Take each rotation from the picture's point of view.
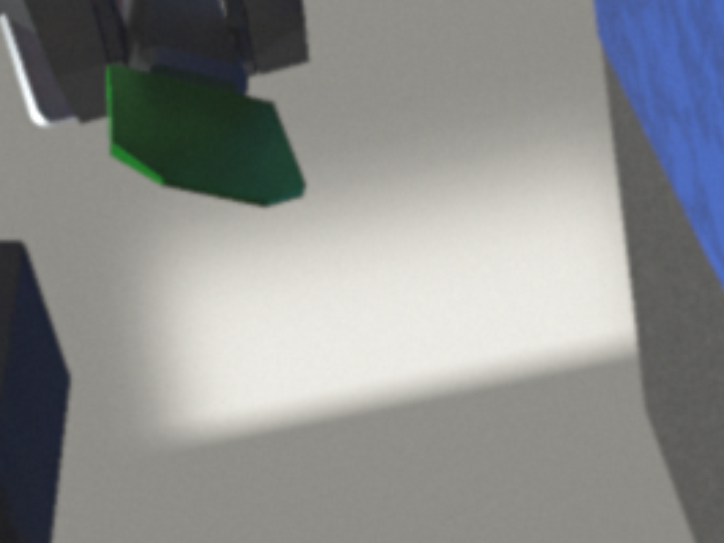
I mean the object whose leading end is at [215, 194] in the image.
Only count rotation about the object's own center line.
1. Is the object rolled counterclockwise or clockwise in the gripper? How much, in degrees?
29.6 degrees clockwise
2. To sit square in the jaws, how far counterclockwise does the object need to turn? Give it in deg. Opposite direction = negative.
29.6
